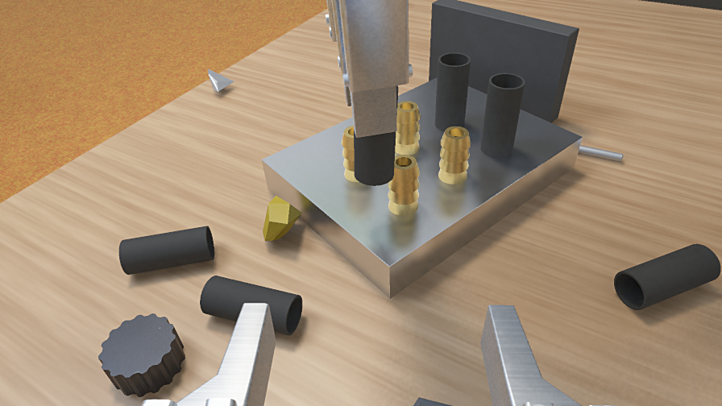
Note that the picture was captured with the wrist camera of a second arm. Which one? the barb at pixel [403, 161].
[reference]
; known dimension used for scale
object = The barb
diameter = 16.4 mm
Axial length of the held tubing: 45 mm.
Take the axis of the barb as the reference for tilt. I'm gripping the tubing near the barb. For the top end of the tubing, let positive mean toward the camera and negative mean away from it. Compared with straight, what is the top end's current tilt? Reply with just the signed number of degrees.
-4

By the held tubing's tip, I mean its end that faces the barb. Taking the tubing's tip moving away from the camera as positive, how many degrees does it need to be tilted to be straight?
4°

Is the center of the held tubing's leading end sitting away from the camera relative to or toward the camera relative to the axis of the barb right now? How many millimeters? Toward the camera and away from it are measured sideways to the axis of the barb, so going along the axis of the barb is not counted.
Toward, 11.2 mm

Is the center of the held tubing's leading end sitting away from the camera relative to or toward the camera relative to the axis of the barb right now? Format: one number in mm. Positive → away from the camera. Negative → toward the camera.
-11.2

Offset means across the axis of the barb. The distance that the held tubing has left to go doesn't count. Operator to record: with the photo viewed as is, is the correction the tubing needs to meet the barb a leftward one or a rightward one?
Rightward
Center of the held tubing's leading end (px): (373, 174)
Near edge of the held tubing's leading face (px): (373, 186)
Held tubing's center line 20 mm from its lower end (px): (374, 138)
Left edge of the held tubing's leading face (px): (354, 174)
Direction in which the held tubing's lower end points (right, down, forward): [0.00, 0.80, 0.60]
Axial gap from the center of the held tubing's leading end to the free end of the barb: 0.9 mm
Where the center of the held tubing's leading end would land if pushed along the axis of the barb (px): (374, 176)
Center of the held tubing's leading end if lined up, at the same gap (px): (403, 160)
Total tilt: 5°
